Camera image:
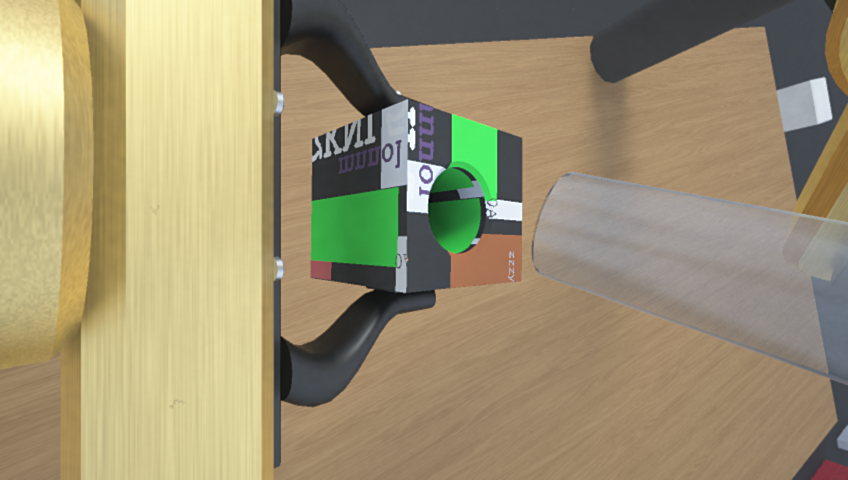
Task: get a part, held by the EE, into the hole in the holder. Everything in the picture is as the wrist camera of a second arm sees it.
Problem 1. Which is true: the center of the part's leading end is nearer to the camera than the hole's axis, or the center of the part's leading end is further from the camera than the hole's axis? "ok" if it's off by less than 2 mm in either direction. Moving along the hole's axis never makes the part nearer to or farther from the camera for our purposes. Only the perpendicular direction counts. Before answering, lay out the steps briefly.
Leading end at x=554, y=223, hole at x=462, y=210
Gap along the axis ≈ 31.9 mm
Pushed straight in, it lands at x=450, y=227
Its miss has a component of 13.7 px nearer to the camera
Scale that way ≈ 2.37 px/mm
Offset = 13.7 / 2.37 = 5.8 mm
=> Nearer

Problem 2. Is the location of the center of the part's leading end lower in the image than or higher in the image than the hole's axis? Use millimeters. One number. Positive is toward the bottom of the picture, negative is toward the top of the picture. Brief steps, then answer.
Leading end at x=554, y=223, hole at x=462, y=210
Gap along the axis ≈ 31.9 mm
Pushed straight in, it lands at x=450, y=227
Its miss has a component of 16.6 px toward the bottom of the picture
Scale that way ≈ 3.49 px/mm
Offset = 16.6 / 3.49 = 4.8 mm
=> +4.8

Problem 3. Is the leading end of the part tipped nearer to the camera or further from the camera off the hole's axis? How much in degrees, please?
Nearer, 9°

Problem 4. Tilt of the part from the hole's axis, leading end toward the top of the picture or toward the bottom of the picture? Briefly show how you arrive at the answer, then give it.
Leading end at x=554, y=223
30 mm back along its center line: x=716, y=267
If it were straight, that would be at x=721, y=218
The difference has a component of 51.3 px toward the bottom of the picture
At about 5.82 px/mm, that's 51.3 / 5.82 = 8.8 mm
Its rear end leans asin(8.8 / 30) = 17° that way, so its leading end points toward the top of the picture
=> Up

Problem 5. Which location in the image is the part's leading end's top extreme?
x=566, y=176

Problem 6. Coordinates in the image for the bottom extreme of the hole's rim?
x=465, y=253

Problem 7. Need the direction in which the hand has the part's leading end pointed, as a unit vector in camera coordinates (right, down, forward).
[-0.76, -0.28, 0.58]

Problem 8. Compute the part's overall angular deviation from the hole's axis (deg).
19°
